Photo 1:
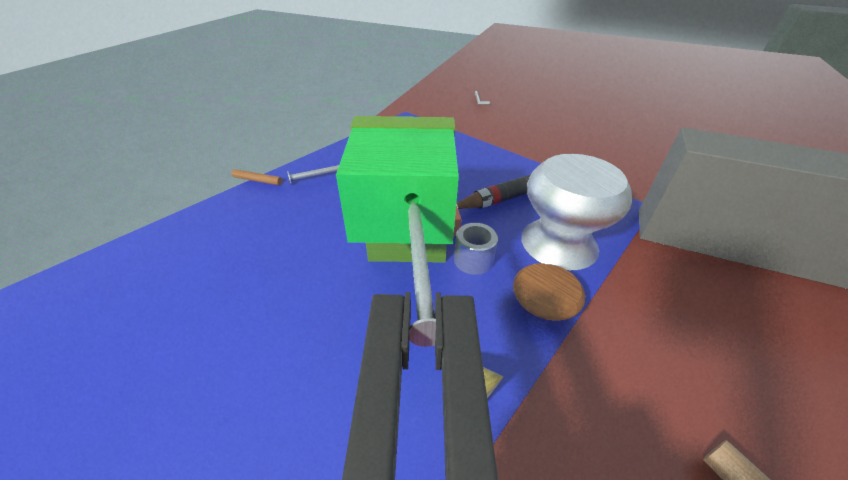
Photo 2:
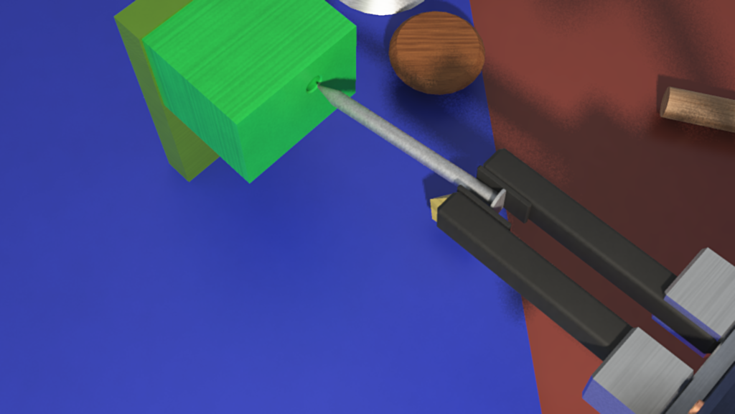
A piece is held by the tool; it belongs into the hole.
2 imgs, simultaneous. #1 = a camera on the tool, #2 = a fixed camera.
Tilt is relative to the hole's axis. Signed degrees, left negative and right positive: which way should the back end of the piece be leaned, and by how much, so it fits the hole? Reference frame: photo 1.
-5°
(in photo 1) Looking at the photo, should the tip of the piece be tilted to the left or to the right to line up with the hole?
To the right.
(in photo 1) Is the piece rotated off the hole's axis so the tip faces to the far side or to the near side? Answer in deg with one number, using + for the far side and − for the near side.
+5
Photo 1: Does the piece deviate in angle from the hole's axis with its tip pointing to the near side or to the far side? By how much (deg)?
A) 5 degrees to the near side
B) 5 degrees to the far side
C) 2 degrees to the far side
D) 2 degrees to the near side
B
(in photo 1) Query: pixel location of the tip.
(413, 201)
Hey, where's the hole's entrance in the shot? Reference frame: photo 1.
(412, 199)
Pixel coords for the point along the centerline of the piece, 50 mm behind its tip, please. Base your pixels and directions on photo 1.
(421, 277)
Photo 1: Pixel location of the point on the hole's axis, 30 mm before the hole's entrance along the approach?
(409, 244)
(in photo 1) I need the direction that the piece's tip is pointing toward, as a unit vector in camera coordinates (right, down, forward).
[-0.08, -0.61, 0.79]
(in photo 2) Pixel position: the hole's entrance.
(314, 84)
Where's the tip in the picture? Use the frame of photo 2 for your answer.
(317, 85)
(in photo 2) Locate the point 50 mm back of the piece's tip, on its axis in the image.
(437, 163)
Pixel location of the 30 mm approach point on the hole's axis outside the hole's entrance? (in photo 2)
(378, 138)
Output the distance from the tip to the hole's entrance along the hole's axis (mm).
1.4 mm
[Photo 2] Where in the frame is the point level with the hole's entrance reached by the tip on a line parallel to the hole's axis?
(315, 83)
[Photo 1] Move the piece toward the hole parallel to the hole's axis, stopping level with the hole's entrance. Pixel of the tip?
(413, 200)
